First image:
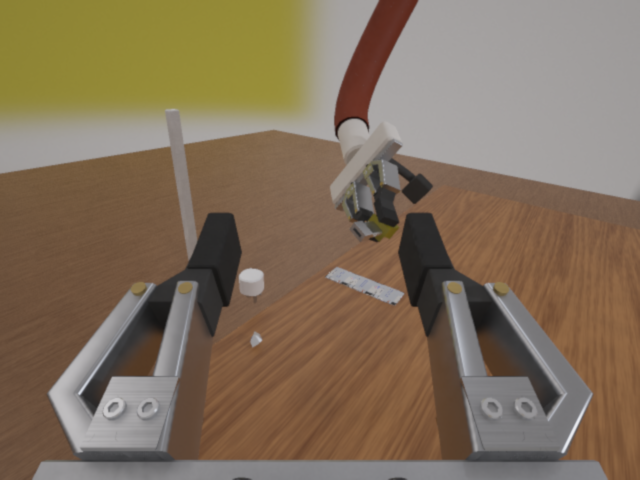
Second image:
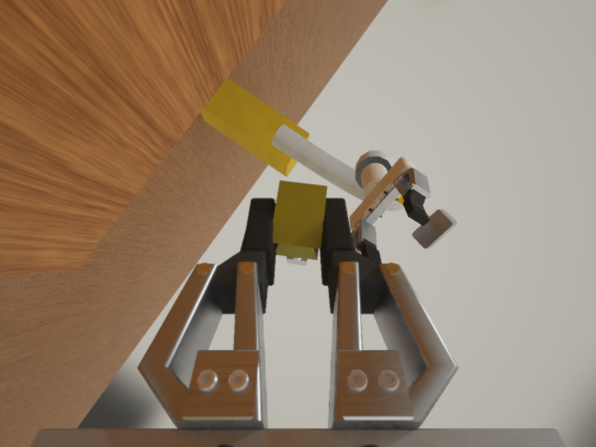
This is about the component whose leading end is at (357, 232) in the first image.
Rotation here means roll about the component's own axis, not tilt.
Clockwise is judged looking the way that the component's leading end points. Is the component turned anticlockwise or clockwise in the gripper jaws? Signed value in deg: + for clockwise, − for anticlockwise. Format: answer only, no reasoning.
7

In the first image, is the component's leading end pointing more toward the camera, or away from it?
Toward

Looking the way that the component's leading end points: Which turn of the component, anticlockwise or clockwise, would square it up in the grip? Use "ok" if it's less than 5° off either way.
Anticlockwise

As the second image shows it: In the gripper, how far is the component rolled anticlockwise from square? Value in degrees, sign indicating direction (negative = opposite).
-7
